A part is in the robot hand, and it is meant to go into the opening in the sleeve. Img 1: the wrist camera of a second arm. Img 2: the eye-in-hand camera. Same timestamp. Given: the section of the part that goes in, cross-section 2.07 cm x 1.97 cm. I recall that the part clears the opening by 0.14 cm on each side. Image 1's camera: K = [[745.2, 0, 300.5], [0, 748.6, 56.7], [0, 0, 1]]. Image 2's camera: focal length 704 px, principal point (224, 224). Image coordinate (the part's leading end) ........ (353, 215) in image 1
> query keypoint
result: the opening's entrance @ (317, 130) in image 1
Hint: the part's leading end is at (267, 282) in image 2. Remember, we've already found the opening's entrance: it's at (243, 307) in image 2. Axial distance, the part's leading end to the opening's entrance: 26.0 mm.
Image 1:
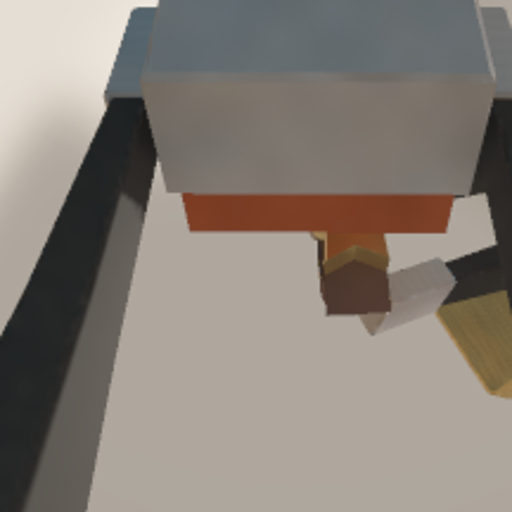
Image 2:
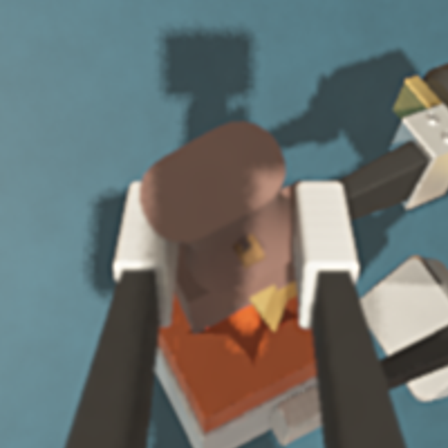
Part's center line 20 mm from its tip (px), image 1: (350, 241)
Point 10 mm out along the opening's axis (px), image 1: (317, 165)
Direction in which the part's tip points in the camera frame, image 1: [-0.03, -0.47, -0.88]
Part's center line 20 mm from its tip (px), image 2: (248, 248)
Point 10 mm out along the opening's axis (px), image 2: (245, 289)
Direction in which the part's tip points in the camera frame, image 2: [0.22, 0.38, 0.90]
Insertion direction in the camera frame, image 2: [-0.02, 0.52, 0.85]
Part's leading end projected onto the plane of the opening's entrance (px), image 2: (259, 331)
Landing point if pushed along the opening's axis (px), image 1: (358, 132)
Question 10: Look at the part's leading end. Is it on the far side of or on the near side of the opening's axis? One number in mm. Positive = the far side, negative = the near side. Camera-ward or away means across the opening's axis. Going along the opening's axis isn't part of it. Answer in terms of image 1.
-0.1
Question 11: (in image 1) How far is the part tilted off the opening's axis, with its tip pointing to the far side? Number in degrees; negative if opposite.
-17
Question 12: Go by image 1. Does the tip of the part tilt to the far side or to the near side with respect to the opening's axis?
Near side
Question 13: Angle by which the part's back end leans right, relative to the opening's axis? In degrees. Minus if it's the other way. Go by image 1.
0
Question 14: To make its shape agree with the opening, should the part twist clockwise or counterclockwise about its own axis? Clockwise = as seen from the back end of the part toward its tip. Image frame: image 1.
Counterclockwise
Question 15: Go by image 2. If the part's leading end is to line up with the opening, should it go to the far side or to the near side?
Far side
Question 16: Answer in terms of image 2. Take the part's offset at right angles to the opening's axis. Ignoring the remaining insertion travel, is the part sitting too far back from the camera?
No.
